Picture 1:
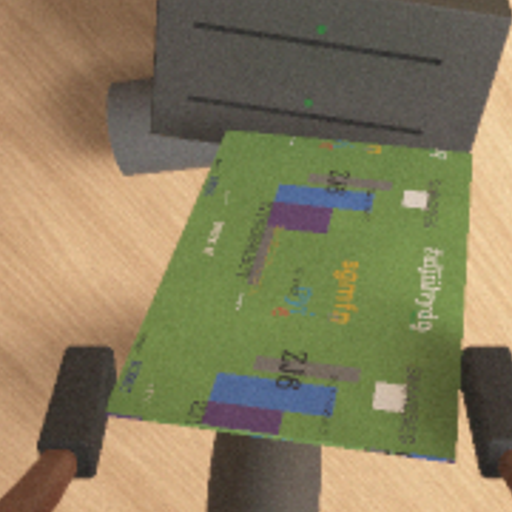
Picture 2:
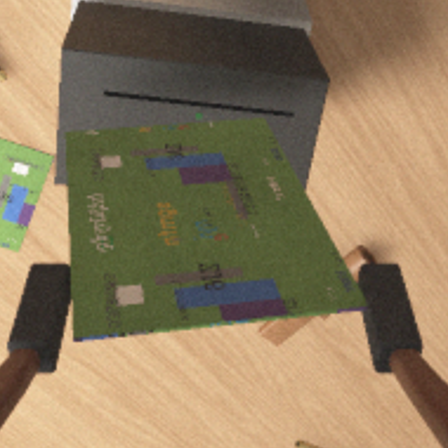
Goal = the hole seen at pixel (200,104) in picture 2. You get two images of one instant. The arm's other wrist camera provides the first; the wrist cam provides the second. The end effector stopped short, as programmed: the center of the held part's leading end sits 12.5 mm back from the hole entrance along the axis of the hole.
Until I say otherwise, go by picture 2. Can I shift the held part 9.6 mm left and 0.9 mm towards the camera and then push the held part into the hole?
Not yet. That move goes the wrong way. Swing the held part's tail end 7 degrees left, pivoting on its tip. Roll it 8 degrees clockwise, as seen from its tail end. Shift the held part 9.6 mm right and 0.9 mm towards the camera. Then guide it straight in.
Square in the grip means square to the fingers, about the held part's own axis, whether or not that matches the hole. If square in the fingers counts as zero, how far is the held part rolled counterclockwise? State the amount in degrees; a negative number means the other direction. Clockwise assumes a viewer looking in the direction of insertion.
0
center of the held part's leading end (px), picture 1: (347, 142)
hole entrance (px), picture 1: (305, 115)
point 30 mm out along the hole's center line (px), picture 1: (300, 192)
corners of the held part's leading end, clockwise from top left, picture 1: (233, 130), (466, 152), (465, 155), (233, 133)
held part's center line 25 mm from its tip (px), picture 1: (331, 207)
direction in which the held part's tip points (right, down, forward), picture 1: [0.17, -0.63, 0.76]
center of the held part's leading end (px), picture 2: (166, 125)
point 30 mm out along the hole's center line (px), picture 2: (204, 148)
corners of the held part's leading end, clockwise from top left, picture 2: (70, 131), (259, 117), (259, 120), (70, 134)
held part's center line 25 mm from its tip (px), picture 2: (179, 168)
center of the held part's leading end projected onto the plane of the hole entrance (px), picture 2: (166, 108)
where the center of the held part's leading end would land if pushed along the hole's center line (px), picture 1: (348, 112)
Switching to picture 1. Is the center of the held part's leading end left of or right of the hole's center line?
right
